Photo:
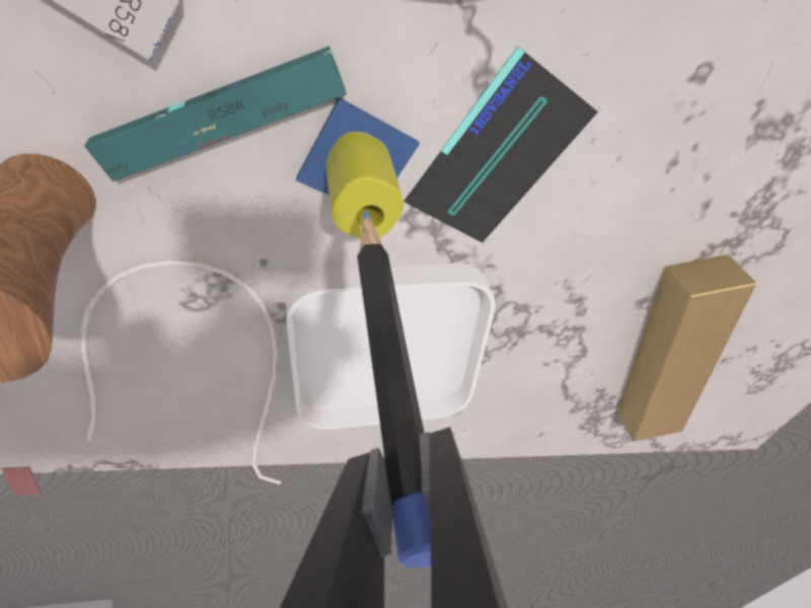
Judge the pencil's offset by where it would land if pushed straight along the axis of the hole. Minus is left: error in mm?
-1.6 mm

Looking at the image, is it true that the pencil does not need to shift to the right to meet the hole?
No

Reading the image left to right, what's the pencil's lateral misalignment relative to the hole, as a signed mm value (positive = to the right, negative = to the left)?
-1.6 mm

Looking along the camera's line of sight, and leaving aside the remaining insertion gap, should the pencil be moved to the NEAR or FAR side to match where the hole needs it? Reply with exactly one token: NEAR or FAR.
FAR

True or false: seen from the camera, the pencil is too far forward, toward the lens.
True

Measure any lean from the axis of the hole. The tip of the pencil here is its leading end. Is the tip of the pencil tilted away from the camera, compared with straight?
No

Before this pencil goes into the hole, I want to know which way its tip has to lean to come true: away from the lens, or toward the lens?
Away from the lens

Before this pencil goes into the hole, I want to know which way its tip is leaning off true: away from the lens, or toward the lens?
Toward the lens
